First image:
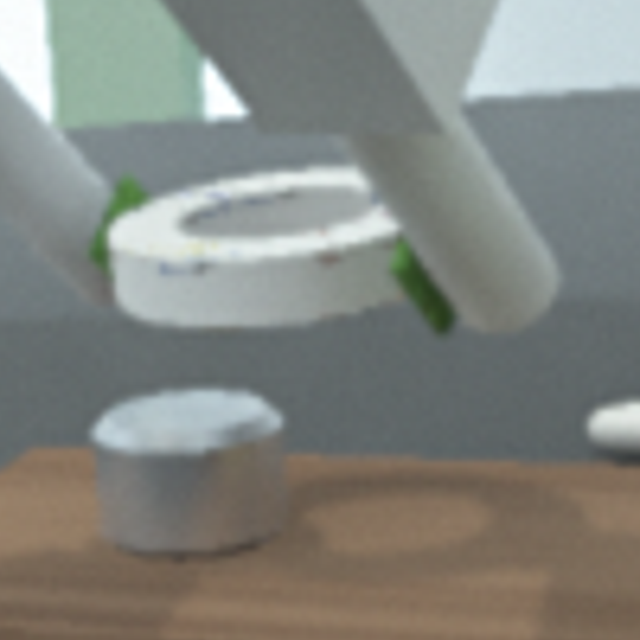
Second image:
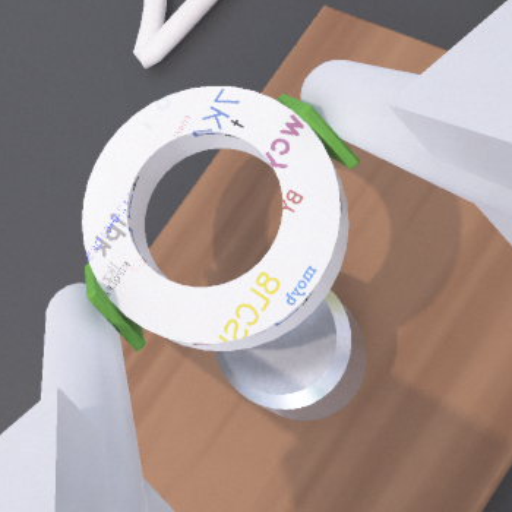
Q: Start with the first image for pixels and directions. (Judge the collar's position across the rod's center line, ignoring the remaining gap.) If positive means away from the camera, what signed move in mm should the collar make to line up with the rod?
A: -10.3 mm

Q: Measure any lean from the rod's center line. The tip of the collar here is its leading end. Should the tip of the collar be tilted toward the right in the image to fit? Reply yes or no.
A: no

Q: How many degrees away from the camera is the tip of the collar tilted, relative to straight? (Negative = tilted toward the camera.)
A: 4°

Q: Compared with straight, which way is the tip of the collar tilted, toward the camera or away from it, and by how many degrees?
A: Away from the camera, 4°

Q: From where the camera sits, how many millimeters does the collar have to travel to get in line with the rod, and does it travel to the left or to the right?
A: 14.1 mm, to the left

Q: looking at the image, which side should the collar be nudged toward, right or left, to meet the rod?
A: left
